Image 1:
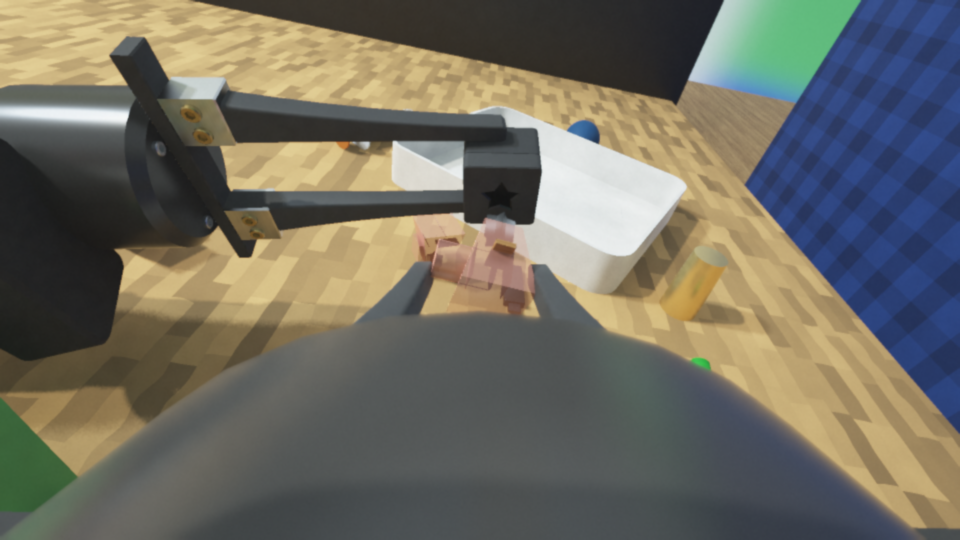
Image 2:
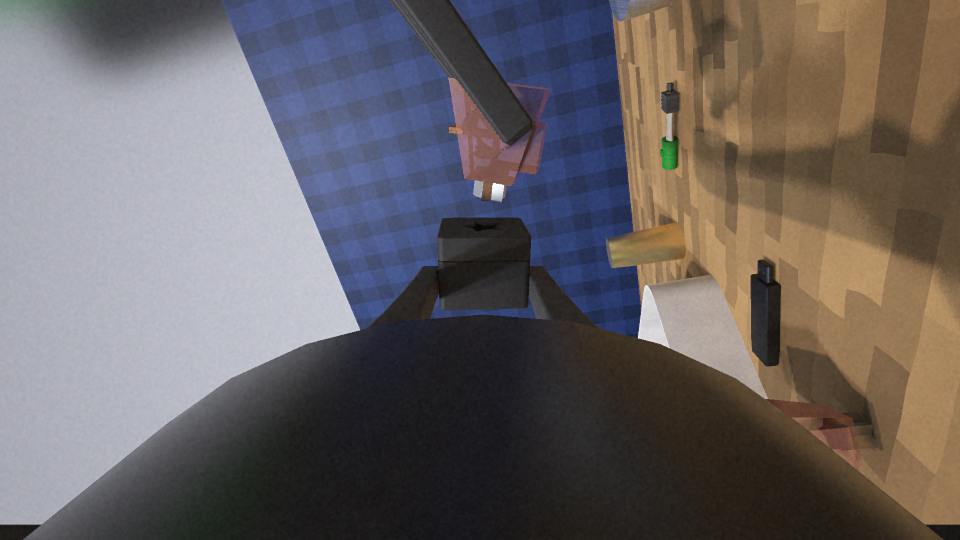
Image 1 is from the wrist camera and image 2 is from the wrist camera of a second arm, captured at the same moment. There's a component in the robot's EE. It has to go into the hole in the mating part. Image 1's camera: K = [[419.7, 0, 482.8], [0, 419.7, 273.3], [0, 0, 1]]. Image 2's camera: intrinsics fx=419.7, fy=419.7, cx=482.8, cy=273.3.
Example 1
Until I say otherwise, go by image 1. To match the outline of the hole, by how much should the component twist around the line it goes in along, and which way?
Anticlockwise, 14°.
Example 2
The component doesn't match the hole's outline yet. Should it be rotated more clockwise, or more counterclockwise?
It should be rotated more counterclockwise.
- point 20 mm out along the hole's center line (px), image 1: (501, 238)
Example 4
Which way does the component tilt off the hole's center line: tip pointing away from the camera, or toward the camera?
toward
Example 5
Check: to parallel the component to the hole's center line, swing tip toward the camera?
no
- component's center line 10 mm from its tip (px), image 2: (493, 166)
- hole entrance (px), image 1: (500, 198)
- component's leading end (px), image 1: (500, 220)
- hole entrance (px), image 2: (482, 226)
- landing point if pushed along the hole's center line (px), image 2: (489, 226)
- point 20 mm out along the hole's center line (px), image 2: (483, 163)
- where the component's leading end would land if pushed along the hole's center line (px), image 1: (499, 202)
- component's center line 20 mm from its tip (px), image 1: (493, 266)
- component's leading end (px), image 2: (489, 198)
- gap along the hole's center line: 9.3 mm
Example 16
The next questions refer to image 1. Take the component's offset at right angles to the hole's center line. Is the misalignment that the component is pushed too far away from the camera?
Yes
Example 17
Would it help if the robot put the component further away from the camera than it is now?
No
